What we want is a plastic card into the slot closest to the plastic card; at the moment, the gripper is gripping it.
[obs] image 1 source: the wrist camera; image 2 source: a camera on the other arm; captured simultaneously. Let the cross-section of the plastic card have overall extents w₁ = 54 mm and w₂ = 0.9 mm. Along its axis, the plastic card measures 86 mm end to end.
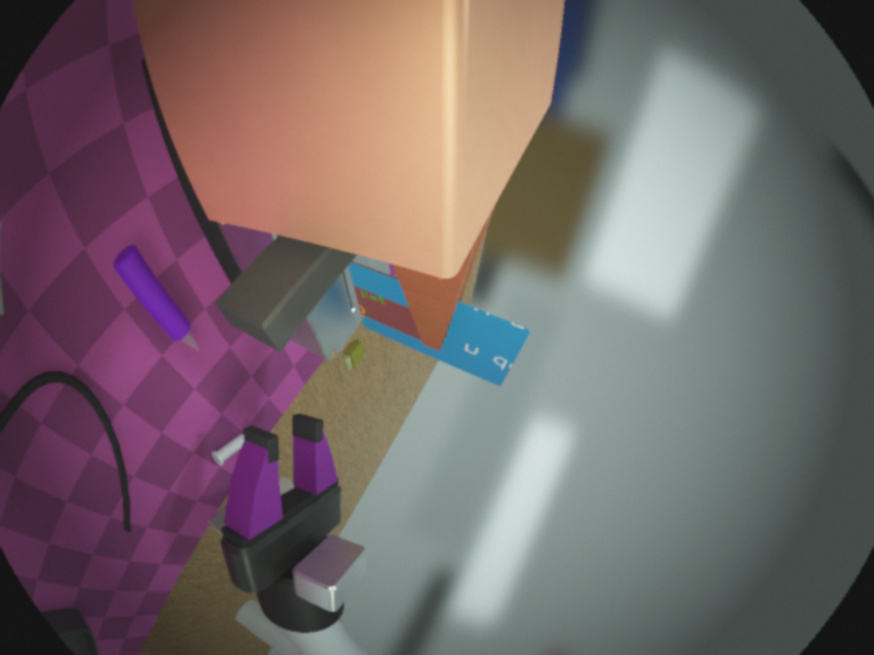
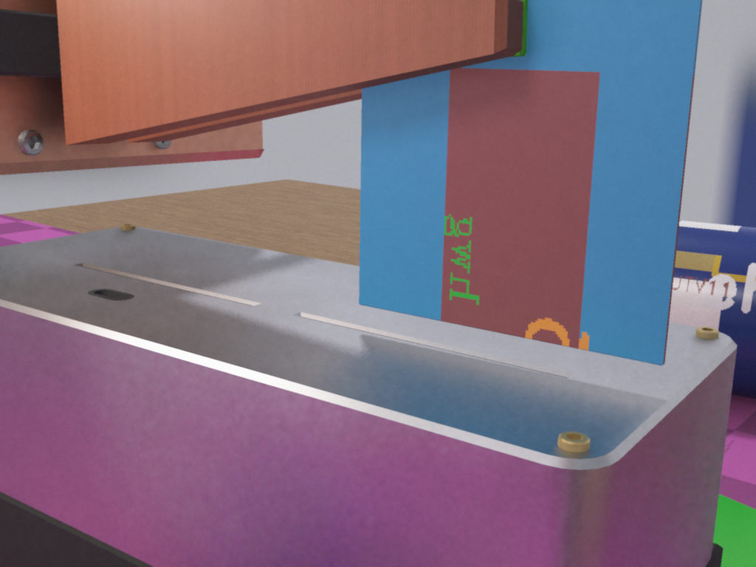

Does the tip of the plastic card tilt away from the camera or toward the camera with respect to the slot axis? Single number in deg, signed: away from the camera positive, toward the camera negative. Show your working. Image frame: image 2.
Tip at (497, 331)
30 mm back along its center line: (507, 146)
If it were straight, that would be at (507, 146)
The difference has a component of 0.2 px toward the camera
At about 0.64 px/mm, that's 0.2 / 0.64 = 0.3 mm
Its tail end leans asin(0.3 / 30) = 1° that way, so its tip points away from the camera
=> 1
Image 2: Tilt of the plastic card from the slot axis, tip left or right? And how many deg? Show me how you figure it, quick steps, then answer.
Tip at (497, 331)
30 mm back along its center line: (507, 146)
If it were straight, that would be at (507, 146)
The difference has a component of 0.2 px left
At about 6.53 px/mm, that's 0.2 / 6.53 = 0.0 mm
Its tail end leans asin(0.0 / 30) = 0° that way
=> 0 deg
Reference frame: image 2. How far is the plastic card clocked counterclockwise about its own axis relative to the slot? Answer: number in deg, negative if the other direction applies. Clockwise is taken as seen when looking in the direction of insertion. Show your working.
Across its tip, its midline runs from (366, 305) to (654, 363)
Matched to the slot, that would run from (369, 304) to (652, 365)
So it's rolled about 2° counterclockwise
=> 2
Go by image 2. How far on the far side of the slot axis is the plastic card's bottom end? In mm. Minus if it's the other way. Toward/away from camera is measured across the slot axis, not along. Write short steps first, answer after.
Image 2: tip at (497, 331), slot at (419, 341)
Image 1: tip at (356, 297), slot at (344, 275)
Let g be the gap along the axis, d the offset away from image 2's camera, and s the offset to the right in image 2
s ≈ 12.8 mm
In image 2 it looks 2.0 mm out along the axis: 0.95 g + 0.3 d - 0.01 s = 2.0
In image 1 it looks 8.7 mm across the axis (down is positive): -0.99 d + 0.13 s = 8.7
Solving: g = 4.5 mm, d = -7.1 mm
=> -7.1
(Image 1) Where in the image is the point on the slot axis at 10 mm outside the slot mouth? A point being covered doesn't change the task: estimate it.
(361, 281)
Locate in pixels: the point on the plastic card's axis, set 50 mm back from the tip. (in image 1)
(443, 333)
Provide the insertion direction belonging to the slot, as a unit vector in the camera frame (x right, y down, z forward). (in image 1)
[-0.91, -0.37, 0.21]
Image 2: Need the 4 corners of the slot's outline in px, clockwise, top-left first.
(300, 315), (305, 314), (562, 372), (559, 374)
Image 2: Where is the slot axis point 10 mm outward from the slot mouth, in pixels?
(421, 285)
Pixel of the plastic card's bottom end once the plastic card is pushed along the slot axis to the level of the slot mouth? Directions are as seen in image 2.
(495, 358)
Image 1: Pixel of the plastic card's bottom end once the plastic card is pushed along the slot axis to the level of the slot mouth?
(349, 294)
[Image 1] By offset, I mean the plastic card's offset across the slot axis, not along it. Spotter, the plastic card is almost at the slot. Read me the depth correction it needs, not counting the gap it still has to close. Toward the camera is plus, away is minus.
+12.0 mm
